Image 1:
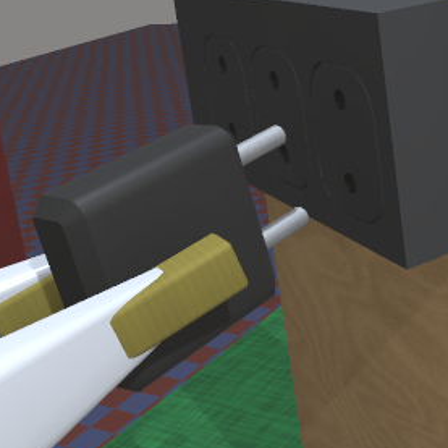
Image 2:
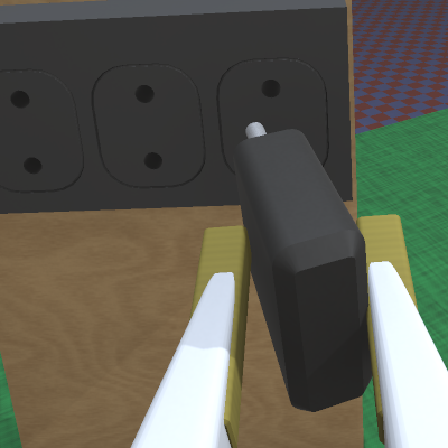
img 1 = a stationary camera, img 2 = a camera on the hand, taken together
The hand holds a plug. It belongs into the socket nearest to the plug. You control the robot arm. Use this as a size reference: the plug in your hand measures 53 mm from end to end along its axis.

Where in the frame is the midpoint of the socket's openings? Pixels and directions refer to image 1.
(344, 141)
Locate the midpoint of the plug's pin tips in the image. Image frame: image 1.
(291, 174)
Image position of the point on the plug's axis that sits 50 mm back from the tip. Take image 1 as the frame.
(90, 294)
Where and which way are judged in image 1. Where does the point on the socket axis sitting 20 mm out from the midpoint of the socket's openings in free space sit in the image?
(261, 166)
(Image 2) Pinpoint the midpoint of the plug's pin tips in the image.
(258, 162)
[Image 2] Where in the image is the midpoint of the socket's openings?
(273, 122)
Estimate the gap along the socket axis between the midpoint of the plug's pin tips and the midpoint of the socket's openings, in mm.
12.1 mm
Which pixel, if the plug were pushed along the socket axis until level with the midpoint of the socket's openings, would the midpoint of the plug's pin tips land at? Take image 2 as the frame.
(262, 140)
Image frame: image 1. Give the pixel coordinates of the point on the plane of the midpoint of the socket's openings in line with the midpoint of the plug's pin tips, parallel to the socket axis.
(340, 160)
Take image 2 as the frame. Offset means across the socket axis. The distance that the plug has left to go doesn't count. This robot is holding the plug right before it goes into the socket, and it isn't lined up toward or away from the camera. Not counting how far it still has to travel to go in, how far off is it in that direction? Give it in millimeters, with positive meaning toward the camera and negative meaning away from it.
-5.4 mm
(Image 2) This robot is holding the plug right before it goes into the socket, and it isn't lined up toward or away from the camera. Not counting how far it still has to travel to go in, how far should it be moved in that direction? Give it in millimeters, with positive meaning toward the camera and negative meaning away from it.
+5.4 mm
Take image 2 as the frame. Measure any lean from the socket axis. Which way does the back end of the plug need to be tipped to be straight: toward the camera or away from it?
The back end needs to be tipped toward the camera.
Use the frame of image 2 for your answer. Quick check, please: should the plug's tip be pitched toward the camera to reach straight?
No
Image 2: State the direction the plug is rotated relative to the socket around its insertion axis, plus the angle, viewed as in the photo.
counterclockwise, 3°
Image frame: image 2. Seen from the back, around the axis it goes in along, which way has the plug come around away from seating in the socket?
Counterclockwise
